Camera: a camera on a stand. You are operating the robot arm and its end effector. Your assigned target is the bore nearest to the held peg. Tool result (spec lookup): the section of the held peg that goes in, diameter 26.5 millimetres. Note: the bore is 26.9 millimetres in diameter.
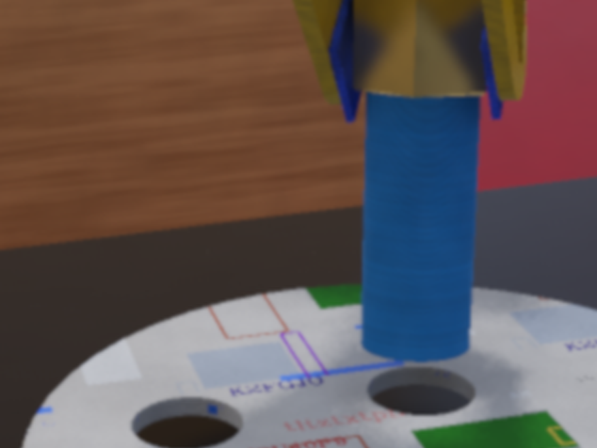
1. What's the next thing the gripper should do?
Tilt the held peg's upper end 7° to the near side, pivoting on its leading end. Move the held peg 1.9 mm right and 0.6 mm to the near side. Then push it straight in.

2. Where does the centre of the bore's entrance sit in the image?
(421, 390)

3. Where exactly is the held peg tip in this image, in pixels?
(415, 344)

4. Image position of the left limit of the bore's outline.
(367, 388)

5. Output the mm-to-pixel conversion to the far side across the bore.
1.9

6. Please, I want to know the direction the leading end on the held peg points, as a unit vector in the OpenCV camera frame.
[0.00, 0.94, 0.33]

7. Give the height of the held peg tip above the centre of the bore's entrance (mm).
12.3 mm

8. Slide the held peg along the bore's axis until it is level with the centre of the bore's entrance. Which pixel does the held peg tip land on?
(413, 389)
